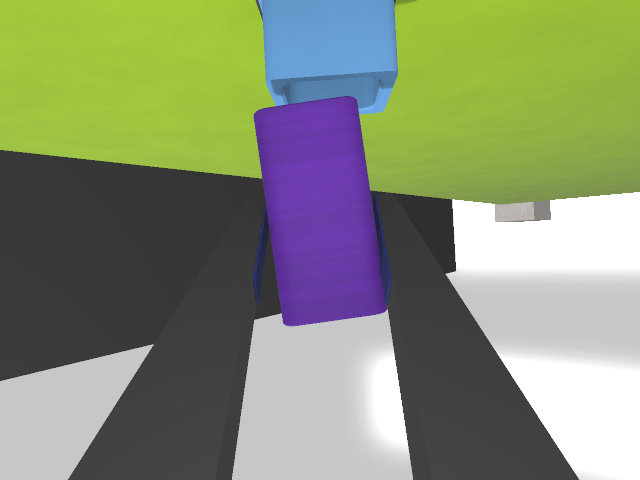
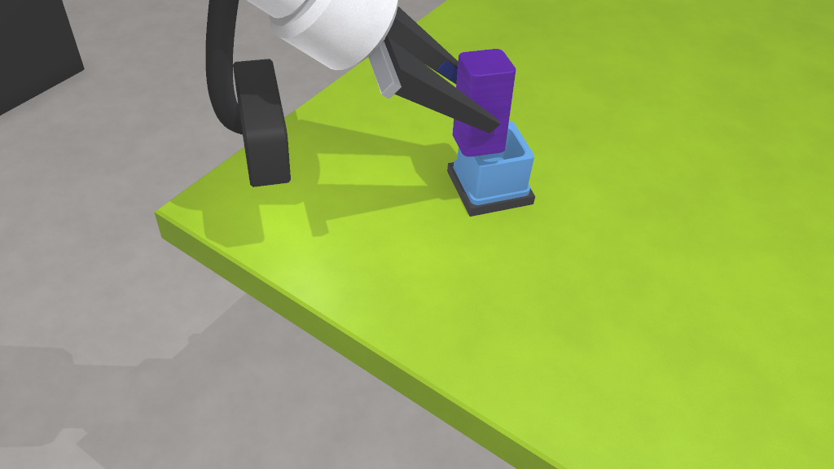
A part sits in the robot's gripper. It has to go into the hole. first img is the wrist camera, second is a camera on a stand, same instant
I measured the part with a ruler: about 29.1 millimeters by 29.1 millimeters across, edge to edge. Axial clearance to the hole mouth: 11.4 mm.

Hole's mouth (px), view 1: (331, 98)
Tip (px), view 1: (305, 117)
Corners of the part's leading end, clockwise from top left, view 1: (252, 109), (356, 94), (348, 123), (265, 135)
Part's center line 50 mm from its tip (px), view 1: (329, 281)
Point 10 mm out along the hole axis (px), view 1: (333, 127)
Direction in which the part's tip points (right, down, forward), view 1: [-0.14, -0.99, 0.01]
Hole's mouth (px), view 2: (496, 143)
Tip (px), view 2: (478, 142)
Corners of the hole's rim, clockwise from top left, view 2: (467, 132), (509, 125), (527, 154), (483, 162)
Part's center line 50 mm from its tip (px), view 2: (485, 74)
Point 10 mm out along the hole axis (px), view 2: (498, 131)
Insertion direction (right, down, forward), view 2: [-0.05, 0.68, 0.73]
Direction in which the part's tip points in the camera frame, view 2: [-0.03, 0.74, 0.67]
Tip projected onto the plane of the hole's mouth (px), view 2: (476, 155)
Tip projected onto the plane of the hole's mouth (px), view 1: (304, 80)
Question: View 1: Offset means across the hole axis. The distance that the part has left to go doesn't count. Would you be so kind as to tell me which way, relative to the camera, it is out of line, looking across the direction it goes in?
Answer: Toward the camera
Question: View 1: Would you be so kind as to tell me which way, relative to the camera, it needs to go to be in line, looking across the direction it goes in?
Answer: Away from the camera
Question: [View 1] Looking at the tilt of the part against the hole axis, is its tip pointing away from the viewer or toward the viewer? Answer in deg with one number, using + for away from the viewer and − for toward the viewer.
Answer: 0
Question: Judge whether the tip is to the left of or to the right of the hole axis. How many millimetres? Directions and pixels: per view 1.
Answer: Left, 8.7 mm
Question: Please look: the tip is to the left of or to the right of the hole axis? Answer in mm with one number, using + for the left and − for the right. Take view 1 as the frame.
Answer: 8.7
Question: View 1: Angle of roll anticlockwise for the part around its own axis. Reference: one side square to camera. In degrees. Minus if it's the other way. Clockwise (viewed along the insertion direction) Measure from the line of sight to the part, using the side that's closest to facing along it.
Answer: -1
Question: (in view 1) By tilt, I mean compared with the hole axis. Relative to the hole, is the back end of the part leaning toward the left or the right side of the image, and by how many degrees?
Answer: Toward the right side, 5 degrees
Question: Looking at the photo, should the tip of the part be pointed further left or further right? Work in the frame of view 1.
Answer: It should be pointed further right.
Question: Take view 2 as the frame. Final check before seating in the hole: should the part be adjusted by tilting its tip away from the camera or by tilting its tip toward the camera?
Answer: It should be adjusted by tilting its tip 5° away from the camera.
